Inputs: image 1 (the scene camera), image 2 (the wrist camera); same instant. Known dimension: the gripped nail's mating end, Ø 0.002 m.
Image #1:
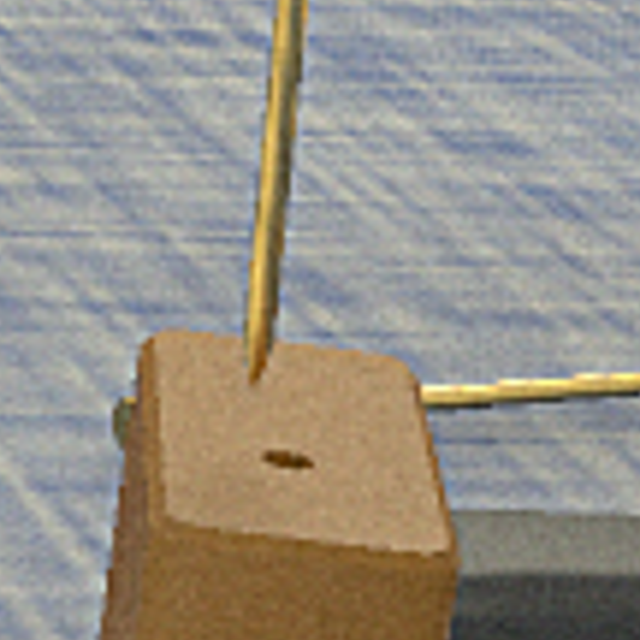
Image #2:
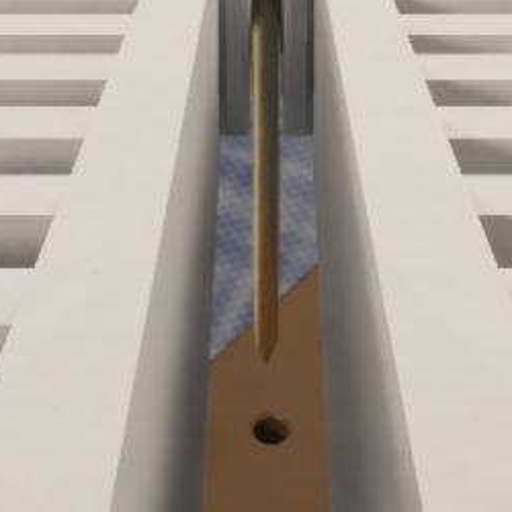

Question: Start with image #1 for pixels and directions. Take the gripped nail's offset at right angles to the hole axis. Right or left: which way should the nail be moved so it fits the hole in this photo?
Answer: right
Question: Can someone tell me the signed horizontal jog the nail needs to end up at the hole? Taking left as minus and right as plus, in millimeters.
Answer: +3 mm
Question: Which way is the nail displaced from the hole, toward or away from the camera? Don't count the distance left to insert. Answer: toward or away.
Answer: away
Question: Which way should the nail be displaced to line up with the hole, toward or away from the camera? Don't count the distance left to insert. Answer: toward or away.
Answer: toward
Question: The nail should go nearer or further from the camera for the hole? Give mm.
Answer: Nearer, 2 mm.
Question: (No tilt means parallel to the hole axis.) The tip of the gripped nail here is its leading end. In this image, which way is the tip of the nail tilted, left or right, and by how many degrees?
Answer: Right, 3 degrees
